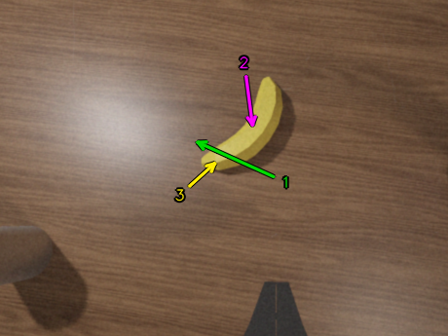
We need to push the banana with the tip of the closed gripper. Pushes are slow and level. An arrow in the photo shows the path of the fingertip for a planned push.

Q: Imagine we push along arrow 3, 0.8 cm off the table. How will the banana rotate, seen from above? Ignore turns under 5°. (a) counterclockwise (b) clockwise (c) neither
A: c
